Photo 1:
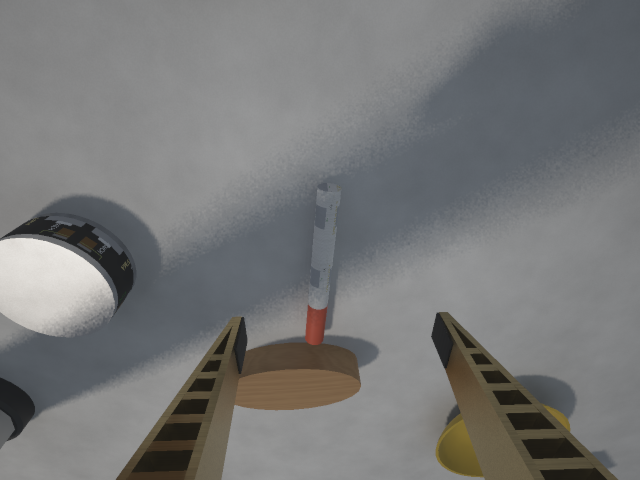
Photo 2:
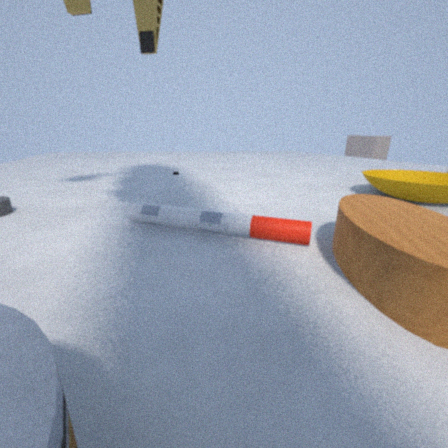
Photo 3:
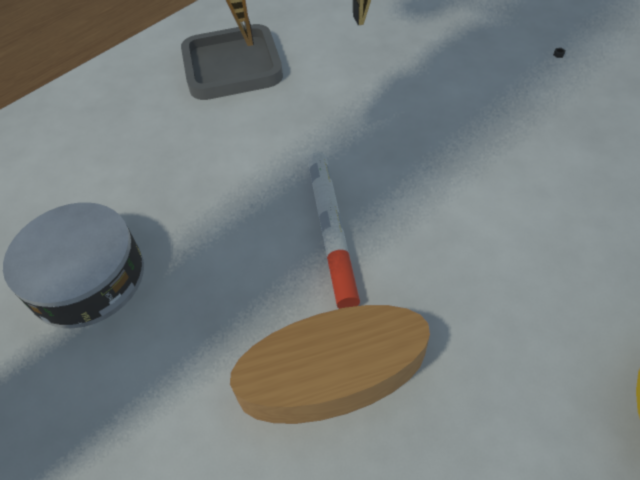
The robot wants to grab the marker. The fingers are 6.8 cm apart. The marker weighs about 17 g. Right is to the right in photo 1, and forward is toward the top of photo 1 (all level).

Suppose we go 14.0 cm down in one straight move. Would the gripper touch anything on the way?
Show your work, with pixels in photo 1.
Path of the gripper's tip: [340, 326] to [324, 184]
Height above the table: 13.0 cm to -1.0 cm
After 13.1 cm, a finger hits the table at [374, 180].
Answer: Yes.
